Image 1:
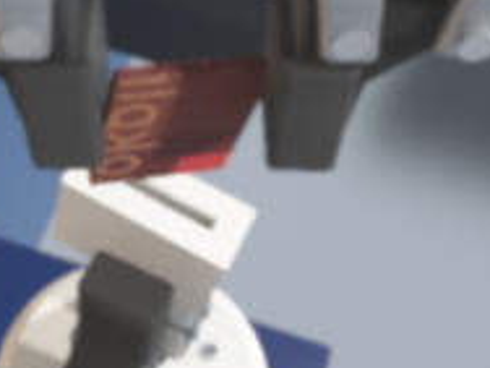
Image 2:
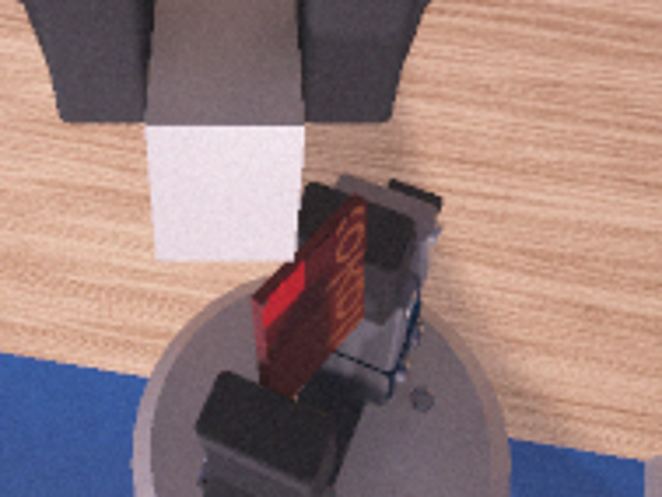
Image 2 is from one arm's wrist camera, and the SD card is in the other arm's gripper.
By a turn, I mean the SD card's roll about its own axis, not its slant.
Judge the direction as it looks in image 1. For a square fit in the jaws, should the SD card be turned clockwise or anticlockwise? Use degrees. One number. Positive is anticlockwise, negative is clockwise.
-15.1

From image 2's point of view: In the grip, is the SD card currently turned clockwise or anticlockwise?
clockwise

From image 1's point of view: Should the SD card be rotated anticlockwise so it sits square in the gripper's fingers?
no
